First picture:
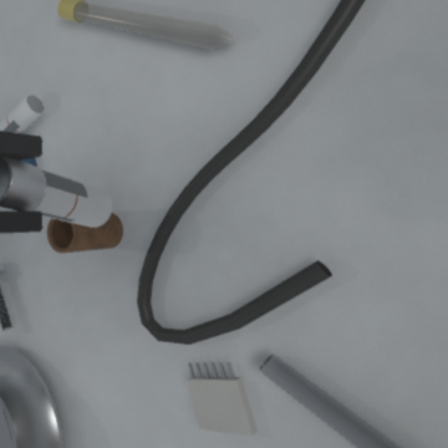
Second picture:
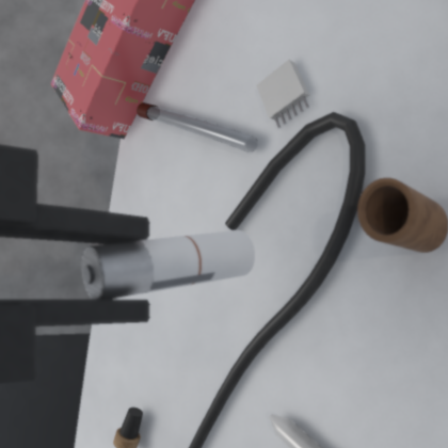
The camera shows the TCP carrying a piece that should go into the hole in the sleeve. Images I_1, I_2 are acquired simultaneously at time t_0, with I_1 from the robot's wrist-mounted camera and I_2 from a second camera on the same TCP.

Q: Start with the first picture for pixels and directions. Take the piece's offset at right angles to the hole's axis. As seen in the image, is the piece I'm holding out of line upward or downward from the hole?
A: upward
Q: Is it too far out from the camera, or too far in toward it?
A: Too far in toward the camera, 41 mm.
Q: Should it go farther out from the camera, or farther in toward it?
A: Farther out from the camera, 41 mm.
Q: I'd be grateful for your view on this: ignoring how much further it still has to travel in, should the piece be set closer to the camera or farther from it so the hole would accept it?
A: farther
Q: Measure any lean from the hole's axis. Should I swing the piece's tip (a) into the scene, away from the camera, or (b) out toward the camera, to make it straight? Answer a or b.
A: b
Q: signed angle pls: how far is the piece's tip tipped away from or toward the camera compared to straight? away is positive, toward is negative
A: +7°
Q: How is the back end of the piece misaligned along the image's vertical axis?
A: Tilted up
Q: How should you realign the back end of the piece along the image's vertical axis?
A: Tilt it down
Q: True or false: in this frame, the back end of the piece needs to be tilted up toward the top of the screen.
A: False
